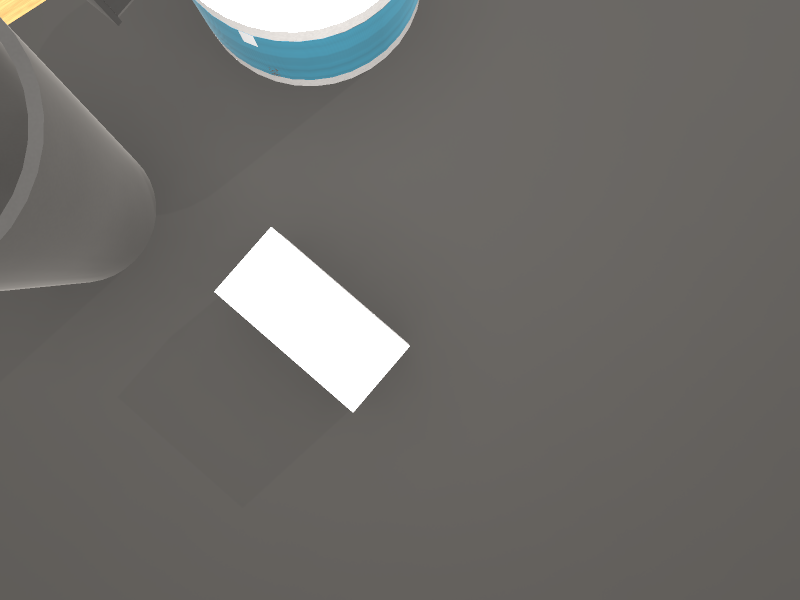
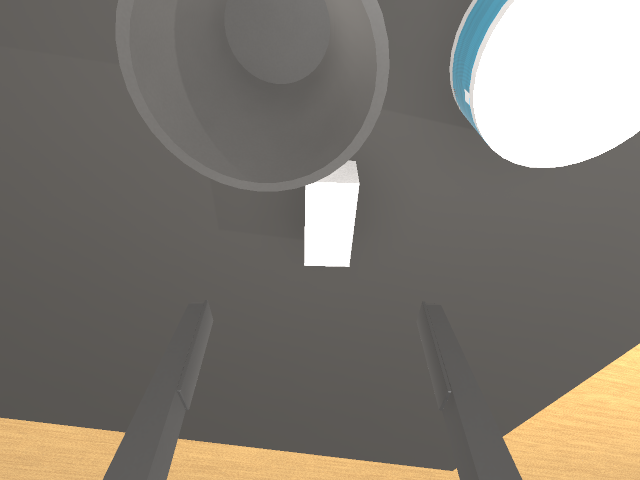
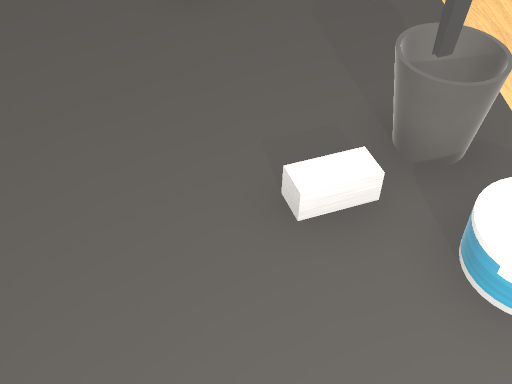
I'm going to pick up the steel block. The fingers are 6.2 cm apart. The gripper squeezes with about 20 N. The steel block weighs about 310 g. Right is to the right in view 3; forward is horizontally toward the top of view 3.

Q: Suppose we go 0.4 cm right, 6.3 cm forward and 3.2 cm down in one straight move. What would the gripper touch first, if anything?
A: Nothing
